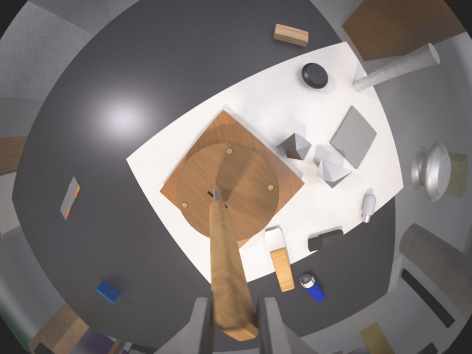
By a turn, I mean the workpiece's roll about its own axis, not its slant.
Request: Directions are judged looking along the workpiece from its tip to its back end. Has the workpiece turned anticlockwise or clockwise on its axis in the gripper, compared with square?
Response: Clockwise
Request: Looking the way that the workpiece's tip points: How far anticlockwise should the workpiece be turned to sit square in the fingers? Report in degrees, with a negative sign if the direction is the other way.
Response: -23
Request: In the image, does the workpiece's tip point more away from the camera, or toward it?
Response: Away
